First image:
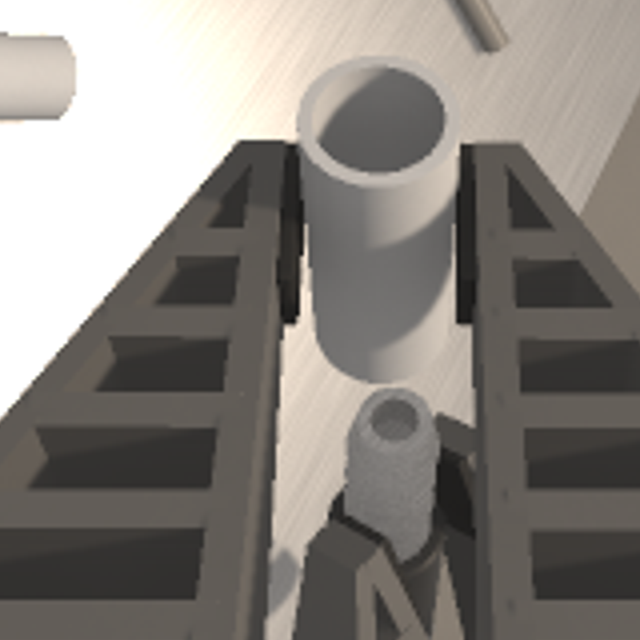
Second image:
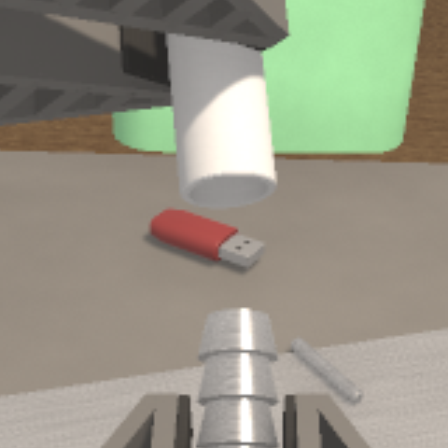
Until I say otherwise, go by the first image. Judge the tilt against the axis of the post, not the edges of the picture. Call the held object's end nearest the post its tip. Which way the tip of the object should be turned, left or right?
It should be turned to the left.

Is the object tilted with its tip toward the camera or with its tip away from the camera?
It's tilted 6° with its tip away from the camera.

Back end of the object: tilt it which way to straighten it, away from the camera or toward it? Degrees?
Away from the camera, 6°

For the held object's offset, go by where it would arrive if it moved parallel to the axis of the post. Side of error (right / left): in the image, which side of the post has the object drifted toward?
Left

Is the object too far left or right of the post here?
left
